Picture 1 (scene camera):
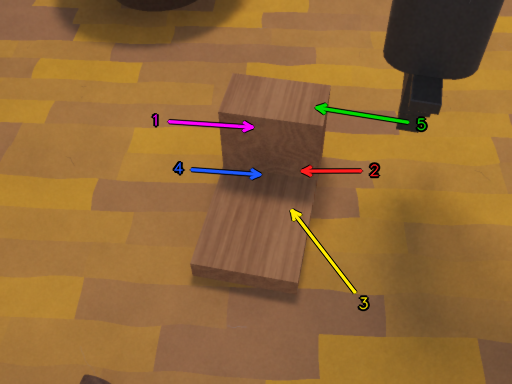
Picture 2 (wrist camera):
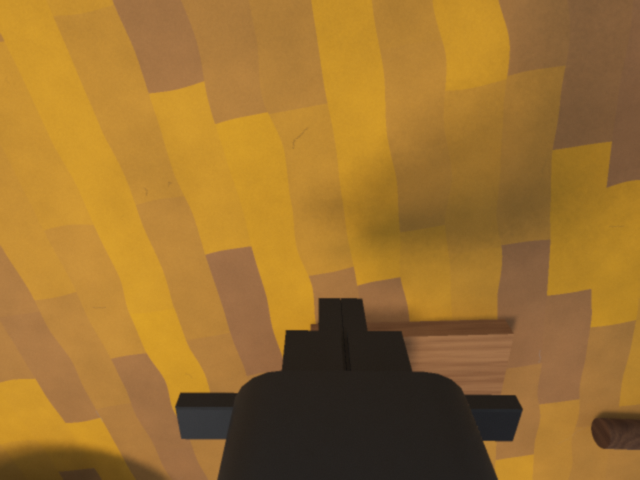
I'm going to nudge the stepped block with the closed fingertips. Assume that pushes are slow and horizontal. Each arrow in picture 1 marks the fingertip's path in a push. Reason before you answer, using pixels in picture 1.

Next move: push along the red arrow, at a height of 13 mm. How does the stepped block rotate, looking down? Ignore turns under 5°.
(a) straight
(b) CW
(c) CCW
Center of mass: (269, 162)
Path: (360, 170) to (302, 171)
The line of the push goes through the center of mass.
That leaves almost no lever to turn it.
Answer: a
